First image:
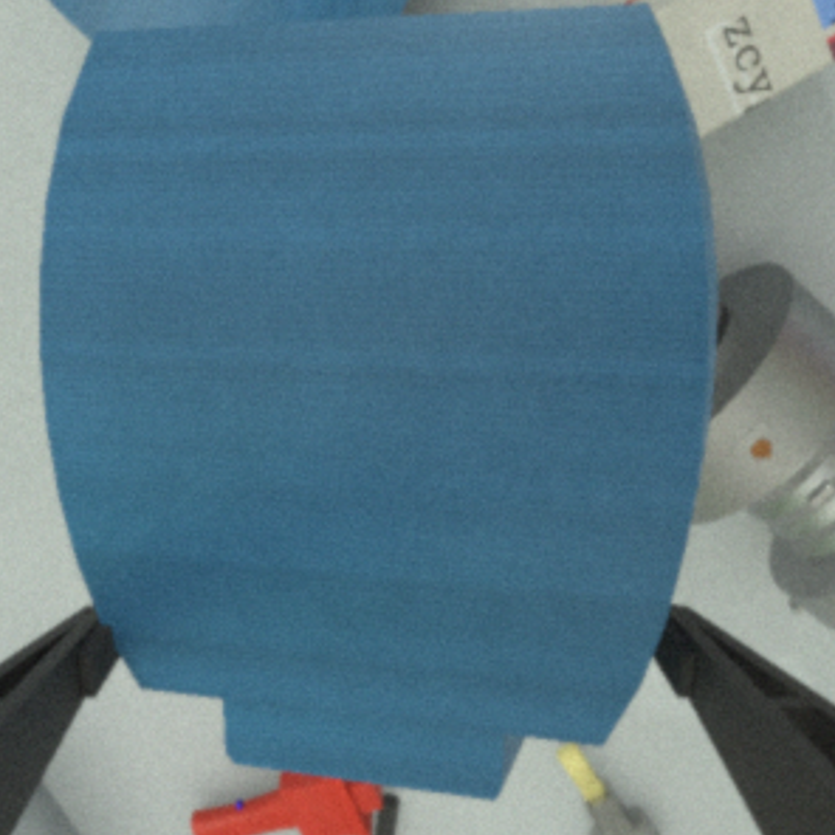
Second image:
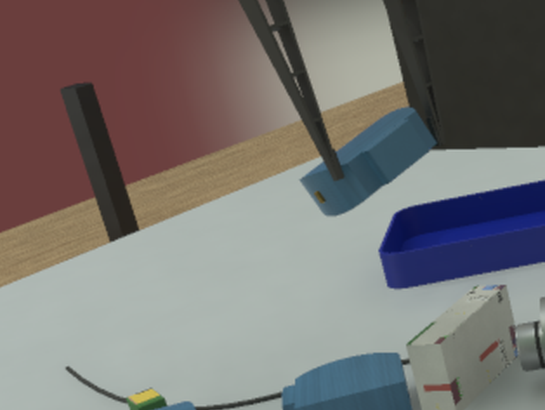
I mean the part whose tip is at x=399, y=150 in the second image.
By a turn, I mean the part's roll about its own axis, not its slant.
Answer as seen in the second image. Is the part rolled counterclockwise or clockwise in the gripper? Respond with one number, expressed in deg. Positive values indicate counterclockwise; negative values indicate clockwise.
17
